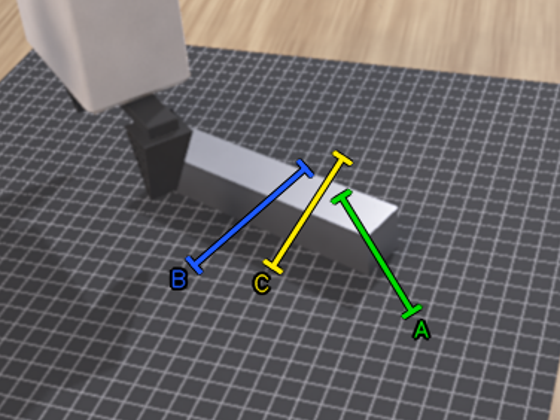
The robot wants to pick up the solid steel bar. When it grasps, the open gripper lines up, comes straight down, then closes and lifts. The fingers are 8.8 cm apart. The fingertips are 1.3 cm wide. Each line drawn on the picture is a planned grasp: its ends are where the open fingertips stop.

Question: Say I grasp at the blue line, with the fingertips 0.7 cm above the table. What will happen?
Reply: It's held firmly, and lifts cleanly.
